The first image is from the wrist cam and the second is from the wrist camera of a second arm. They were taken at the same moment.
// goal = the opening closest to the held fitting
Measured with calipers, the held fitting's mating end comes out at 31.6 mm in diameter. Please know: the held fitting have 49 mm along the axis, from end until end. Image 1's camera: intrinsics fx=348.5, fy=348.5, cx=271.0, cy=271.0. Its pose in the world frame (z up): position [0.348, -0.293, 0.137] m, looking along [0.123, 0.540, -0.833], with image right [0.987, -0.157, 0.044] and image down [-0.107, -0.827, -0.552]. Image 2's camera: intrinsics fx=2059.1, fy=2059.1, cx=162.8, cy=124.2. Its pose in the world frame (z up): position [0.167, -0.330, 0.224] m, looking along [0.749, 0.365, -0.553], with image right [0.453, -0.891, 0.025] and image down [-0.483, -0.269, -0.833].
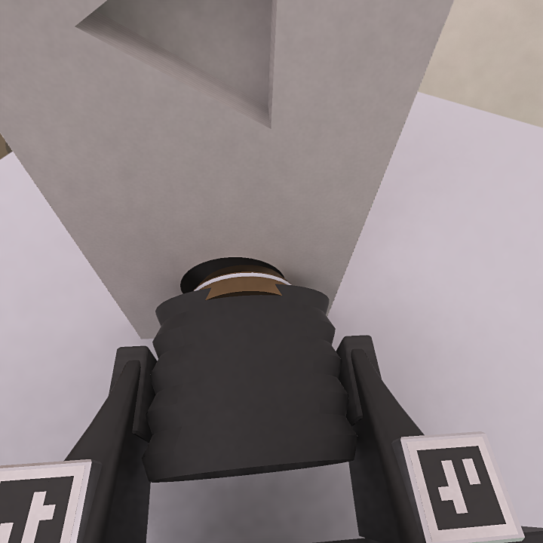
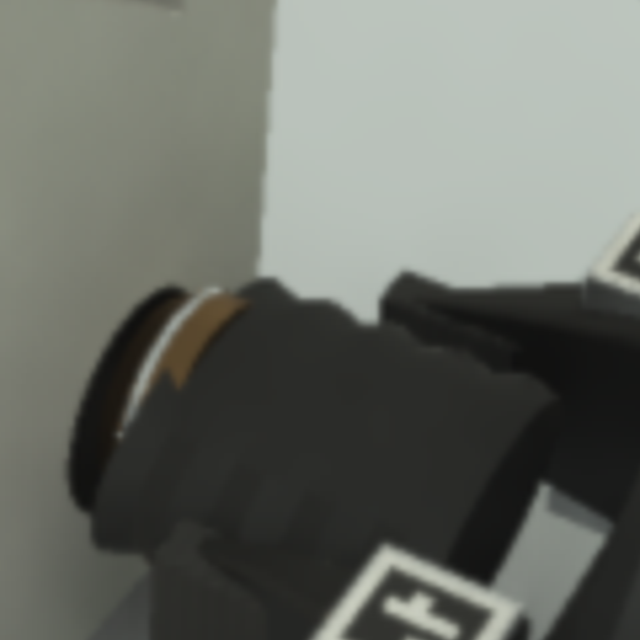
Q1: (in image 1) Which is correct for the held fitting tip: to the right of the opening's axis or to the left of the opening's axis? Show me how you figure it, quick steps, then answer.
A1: Tip at [243, 288], opening at [233, 287]
Gap along the axis ≈ 0.4 mm
Pushed straight in, it lands at [243, 287]
Its miss has a component of 9.3 px to the right
Scale that way ≈ 3.28 px/mm
Offset = 9.3 / 3.28 = 2.8 mm
Answer: right
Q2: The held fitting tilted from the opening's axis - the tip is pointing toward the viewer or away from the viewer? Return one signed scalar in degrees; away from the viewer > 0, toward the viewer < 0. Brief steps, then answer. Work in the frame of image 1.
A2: If it were straight, the held fitting would be seen about 59° from end-on
It's seen about 60° from end-on
Its tail end leans 60 - 59 = 1° away from the viewer, so its tip points toward the viewer
Answer: -1
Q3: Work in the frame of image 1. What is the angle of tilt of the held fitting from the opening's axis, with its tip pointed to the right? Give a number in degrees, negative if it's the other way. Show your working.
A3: Tip at [243, 288]
30 mm back along its center line: [249, 388]
If it were straight, that would be at [247, 388]
The difference has a component of 2.1 px to the right
At about 3.87 px/mm, that's 2.1 / 3.87 = 0.5 mm
Its tail end leans asin(0.5 / 30) = 1° that way, so its tip points to the left
Answer: -1
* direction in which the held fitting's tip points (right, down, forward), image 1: [-0.10, -0.84, 0.54]
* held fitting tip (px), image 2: [148, 390]
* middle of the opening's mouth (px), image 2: [134, 400]
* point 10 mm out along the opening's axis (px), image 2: [200, 428]
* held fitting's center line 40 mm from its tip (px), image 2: [426, 505]
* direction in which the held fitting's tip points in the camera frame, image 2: [-0.86, -0.31, 0.41]
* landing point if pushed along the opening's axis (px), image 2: [146, 389]
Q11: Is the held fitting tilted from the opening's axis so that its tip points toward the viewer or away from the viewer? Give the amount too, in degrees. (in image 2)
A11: toward, 1°
